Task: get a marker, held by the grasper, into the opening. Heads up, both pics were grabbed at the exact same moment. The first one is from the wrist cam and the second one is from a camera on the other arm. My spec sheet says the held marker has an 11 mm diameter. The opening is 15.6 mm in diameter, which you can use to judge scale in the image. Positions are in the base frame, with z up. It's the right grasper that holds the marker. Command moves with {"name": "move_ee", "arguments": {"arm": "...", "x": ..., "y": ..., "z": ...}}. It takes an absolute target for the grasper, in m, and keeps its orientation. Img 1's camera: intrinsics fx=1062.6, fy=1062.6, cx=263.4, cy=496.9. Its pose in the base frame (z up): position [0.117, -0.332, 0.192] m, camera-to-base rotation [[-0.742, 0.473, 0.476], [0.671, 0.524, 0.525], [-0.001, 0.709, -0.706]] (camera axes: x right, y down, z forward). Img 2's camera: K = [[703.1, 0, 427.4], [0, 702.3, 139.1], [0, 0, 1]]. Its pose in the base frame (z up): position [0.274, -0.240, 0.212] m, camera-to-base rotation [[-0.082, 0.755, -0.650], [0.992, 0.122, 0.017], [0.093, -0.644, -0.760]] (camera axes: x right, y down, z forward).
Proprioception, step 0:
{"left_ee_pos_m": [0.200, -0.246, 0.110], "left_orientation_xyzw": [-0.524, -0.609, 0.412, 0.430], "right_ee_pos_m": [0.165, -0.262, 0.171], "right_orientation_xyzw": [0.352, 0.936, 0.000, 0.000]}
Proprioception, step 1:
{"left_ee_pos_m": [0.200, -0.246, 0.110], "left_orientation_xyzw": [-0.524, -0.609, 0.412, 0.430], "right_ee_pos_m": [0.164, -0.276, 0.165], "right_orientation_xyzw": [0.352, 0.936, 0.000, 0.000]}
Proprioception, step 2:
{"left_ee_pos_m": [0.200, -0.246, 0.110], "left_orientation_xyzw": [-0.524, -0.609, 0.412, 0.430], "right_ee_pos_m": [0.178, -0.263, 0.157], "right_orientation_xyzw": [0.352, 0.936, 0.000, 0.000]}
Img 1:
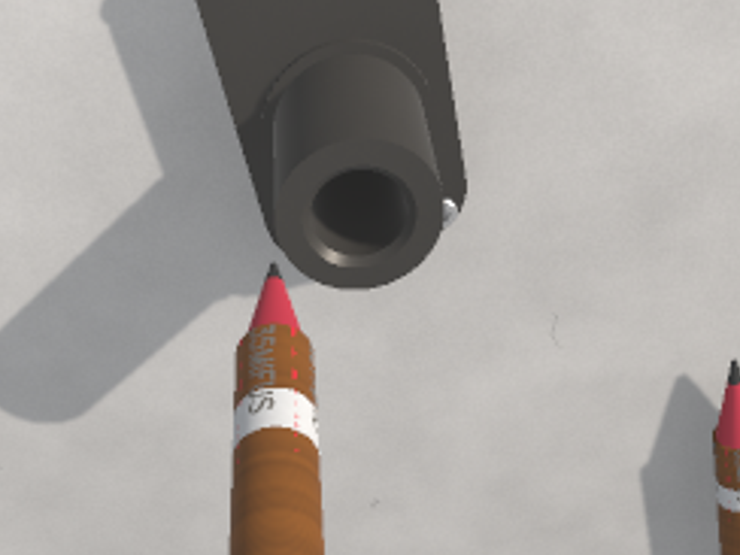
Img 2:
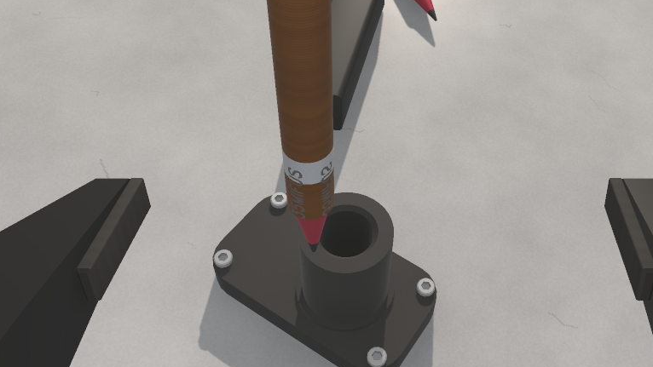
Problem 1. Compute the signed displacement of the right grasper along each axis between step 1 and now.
[0.014, 0.013, -0.008]

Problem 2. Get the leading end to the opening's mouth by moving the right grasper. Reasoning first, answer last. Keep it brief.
Now at [0.178, -0.263, 0.157]
Move by [-0.012, 0.007, -0.008]
x: 0.178 - 0.012 = 0.166
y: -0.263 + 0.007 = -0.256
z: 0.157 - 0.008 = 0.149
Answer: {"name": "move_ee", "arguments": {"arm": "right", "x": 0.166, "y": -0.256, "z": 0.149}}
